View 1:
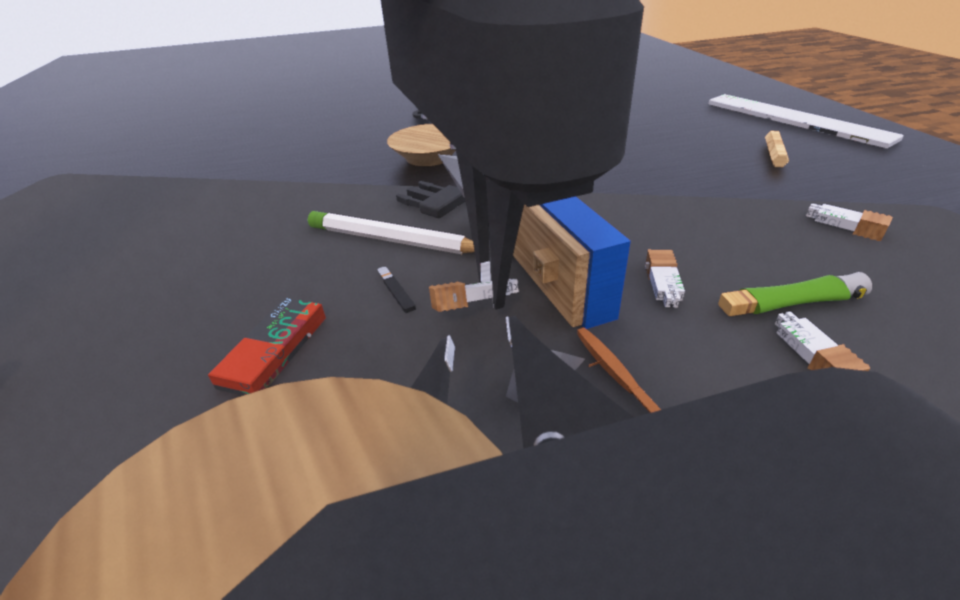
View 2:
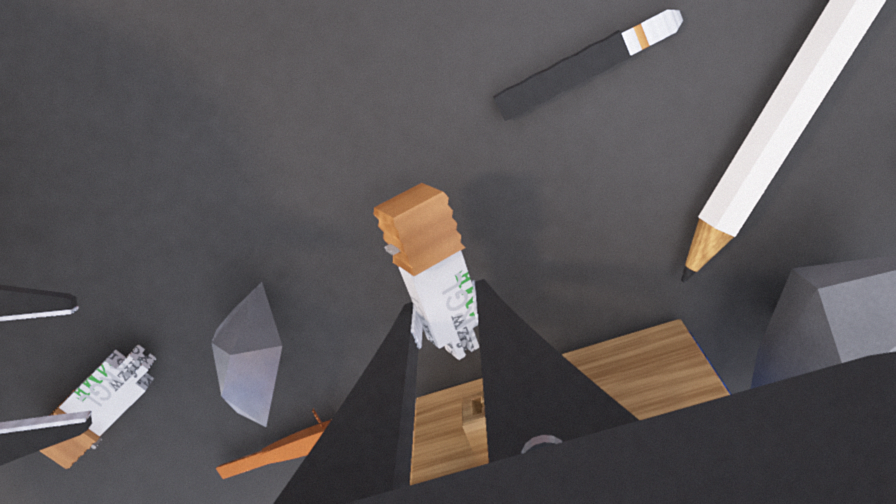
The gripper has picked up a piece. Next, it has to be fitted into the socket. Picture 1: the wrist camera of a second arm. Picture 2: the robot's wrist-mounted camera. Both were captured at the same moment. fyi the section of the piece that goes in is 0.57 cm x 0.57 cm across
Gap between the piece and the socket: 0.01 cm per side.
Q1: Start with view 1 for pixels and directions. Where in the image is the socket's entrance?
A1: x=537, y=267

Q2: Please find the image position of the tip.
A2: x=515, y=285

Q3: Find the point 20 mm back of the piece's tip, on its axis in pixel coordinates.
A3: x=474, y=292

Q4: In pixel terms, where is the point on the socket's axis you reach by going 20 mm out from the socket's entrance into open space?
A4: x=497, y=278

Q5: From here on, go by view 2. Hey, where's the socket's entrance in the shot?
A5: x=484, y=403

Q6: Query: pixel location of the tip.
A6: x=462, y=349

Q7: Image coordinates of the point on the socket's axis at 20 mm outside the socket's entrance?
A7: x=455, y=330

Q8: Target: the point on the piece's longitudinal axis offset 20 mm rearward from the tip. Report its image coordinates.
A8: x=436, y=277

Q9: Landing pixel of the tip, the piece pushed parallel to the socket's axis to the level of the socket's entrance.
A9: x=479, y=389

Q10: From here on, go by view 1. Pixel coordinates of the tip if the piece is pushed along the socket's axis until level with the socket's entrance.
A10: x=538, y=279

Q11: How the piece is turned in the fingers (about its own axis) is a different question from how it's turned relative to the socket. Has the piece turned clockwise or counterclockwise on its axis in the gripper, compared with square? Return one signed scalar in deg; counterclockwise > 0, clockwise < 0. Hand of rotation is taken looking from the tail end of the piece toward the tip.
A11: 29

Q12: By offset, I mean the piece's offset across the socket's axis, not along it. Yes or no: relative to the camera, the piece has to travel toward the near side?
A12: Yes

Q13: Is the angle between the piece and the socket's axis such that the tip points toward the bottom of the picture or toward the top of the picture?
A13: Down

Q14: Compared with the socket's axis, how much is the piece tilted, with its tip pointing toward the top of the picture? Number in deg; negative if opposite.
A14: -5

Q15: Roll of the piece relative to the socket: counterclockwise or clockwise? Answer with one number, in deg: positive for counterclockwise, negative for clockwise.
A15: 29

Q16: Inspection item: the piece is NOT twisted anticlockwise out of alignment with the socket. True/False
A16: False

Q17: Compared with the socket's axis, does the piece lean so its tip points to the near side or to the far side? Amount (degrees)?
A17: 1° to the far side

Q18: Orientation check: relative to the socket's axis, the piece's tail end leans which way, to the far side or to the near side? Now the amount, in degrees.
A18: 1° to the near side

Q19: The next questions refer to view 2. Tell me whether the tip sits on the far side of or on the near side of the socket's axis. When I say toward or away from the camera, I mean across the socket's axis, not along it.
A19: Far side

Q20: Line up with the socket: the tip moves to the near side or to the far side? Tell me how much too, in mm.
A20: 5.9 mm to the near side
